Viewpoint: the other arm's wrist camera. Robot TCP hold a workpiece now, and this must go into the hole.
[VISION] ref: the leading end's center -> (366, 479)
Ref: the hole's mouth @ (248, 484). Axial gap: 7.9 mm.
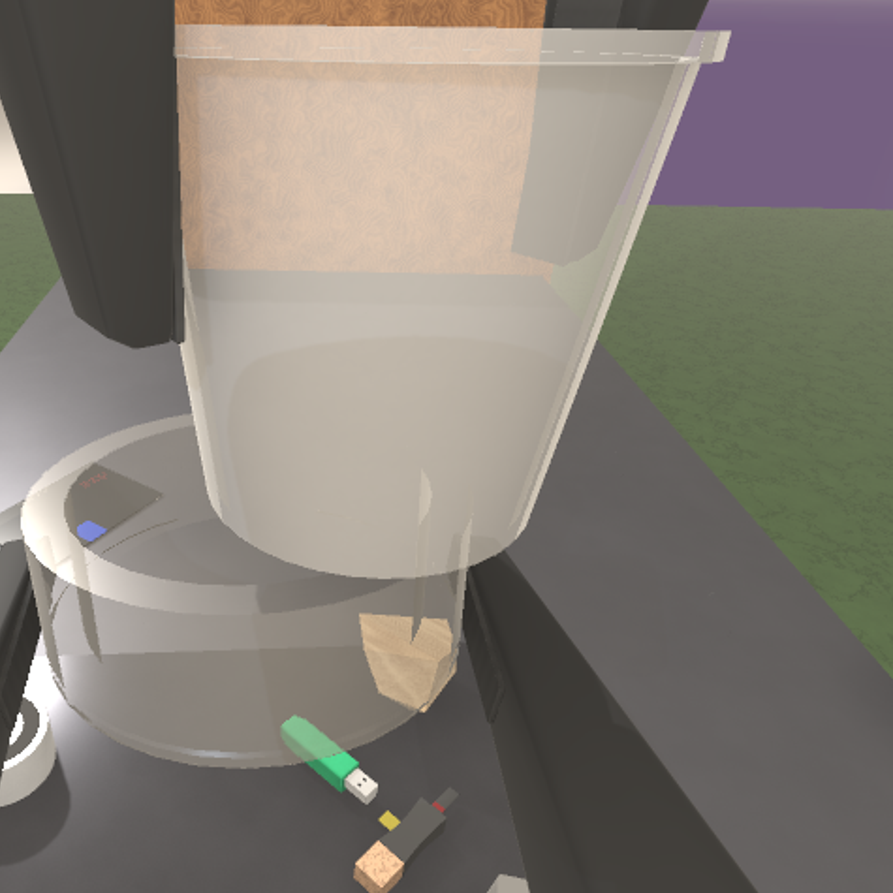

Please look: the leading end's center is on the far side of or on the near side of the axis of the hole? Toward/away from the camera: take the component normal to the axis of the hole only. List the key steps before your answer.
Leading end at (366, 479), hole at (248, 484)
Gap along the axis ≈ 7.9 mm
Pushed straight in, it lands at (364, 533)
Its miss has a component of 50.6 px to the near side
Scale that way ≈ 3.35 px/mm
Offset = 50.6 / 3.35 = 15.1 mm
Final answer: Near side
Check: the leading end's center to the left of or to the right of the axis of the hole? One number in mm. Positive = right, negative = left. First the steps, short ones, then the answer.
Leading end at (366, 479), hole at (248, 484)
Gap along the axis ≈ 7.9 mm
Pushed straight in, it lands at (364, 533)
Its miss has a component of 115.2 px right
Scale that way ≈ 7.13 px/mm
Offset = 115.2 / 7.13 = 16.2 mm
Final answer: 16.2
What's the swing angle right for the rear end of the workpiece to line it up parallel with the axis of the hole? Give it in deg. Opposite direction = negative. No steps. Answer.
-2
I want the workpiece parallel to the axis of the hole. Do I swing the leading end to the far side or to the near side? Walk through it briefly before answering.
Leading end at (366, 479)
30 mm back along its center line: (386, 236)
If it were straight, that would be at (373, 231)
The difference has a component of 4.1 px to the near side
At about 1.62 px/mm, that's 4.1 / 1.62 = 2.5 mm
Its rear end leans asin(2.5 / 30) = 5° that way, so its leading end points to the far side
Final answer: Near side
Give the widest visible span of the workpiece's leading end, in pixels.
324 px
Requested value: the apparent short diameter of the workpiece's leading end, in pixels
165 px
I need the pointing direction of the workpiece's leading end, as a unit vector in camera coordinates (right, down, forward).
[-0.01, 0.86, 0.52]
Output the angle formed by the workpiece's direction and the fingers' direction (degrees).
1°
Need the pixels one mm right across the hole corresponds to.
6.7
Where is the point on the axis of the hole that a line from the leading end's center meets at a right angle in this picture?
(246, 435)
